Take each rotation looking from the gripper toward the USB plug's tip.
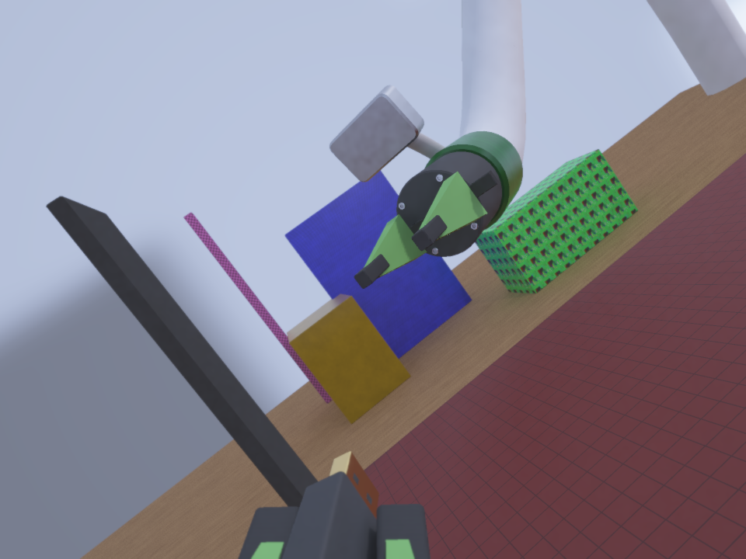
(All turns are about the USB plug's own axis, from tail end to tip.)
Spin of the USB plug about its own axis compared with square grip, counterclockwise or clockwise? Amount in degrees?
counterclockwise, 29.3°
